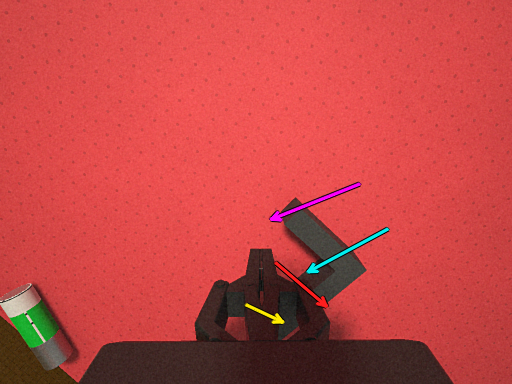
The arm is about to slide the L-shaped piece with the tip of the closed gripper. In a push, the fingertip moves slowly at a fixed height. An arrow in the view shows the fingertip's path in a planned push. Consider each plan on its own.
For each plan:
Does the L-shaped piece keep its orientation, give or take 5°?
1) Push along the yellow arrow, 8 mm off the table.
No.
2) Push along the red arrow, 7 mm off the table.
No.
